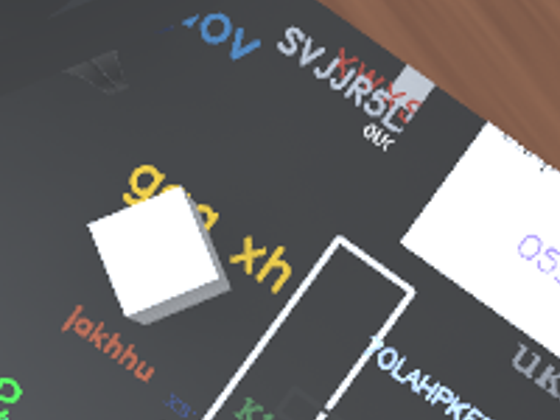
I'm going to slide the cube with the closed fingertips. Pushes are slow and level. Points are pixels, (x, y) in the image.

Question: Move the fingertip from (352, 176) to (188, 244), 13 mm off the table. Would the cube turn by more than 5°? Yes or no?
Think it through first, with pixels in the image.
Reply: In the image, it goes mostly left.
The center of mass is at (162, 258).
The push's line passes through the center of mass.
Pushing left, through the center of mass, slides it with almost no turn.
Answer: No
